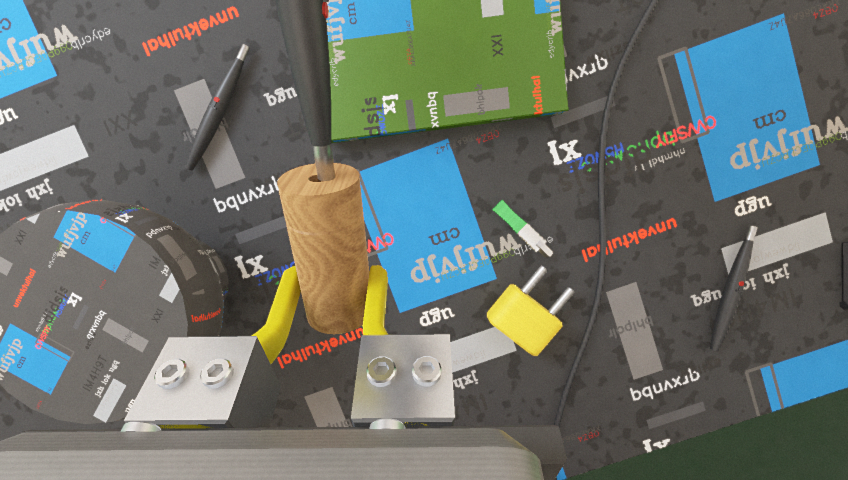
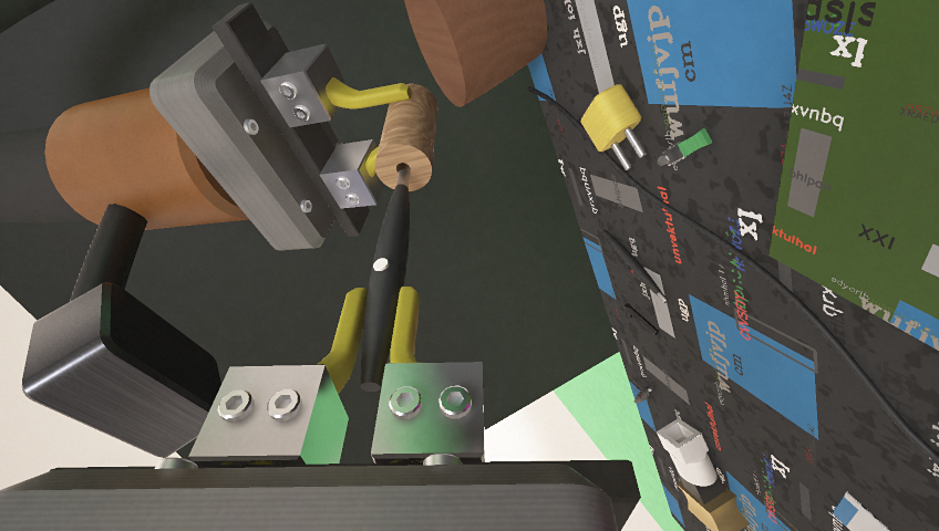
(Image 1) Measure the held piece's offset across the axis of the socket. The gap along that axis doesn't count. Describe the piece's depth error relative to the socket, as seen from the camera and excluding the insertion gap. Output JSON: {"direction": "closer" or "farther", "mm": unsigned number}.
{"direction": "closer", "mm": 1}
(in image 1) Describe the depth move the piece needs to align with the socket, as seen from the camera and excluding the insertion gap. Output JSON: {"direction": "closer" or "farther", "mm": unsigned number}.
{"direction": "farther", "mm": 1}
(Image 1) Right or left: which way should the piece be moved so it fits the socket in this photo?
left
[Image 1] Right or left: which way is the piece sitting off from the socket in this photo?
right
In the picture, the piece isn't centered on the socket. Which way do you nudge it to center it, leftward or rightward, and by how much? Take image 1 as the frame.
Leftward, 2 mm
